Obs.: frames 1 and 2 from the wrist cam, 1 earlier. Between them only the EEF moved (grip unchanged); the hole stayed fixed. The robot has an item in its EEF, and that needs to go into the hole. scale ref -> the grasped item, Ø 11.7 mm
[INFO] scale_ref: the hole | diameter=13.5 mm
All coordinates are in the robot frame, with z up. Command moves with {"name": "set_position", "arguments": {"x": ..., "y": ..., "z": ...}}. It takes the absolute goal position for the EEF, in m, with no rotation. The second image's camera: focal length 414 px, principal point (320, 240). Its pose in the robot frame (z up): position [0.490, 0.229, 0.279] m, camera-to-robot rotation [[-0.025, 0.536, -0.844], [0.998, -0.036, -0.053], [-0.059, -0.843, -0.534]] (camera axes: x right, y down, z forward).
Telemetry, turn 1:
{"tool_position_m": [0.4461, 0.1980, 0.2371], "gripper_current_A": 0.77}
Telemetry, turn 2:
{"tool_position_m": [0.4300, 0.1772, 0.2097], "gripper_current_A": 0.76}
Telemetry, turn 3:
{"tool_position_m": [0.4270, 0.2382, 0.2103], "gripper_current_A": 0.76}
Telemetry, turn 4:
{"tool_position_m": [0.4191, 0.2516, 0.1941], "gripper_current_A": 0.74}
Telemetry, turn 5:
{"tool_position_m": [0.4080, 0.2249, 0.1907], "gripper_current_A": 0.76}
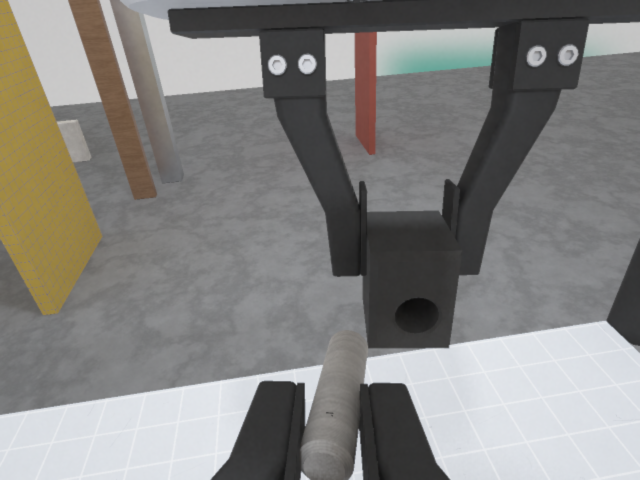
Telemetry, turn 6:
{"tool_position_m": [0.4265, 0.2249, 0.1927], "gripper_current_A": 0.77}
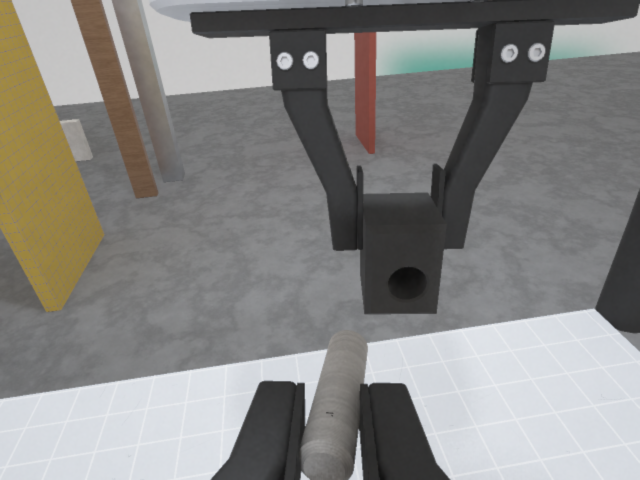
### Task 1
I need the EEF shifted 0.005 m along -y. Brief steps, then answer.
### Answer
Now at [0.4265, 0.2249, 0.1927]
Move by [0.0000, -0.0050, 0.0000]
x: 0.4265 + 0.0000 = 0.4265
y: 0.2249 - 0.0050 = 0.2199
z: 0.1927 + 0.0000 = 0.1927
Answer: {"name": "set_position", "arguments": {"x": 0.4265, "y": 0.2199, "z": 0.1927}}
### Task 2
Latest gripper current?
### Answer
0.77 A
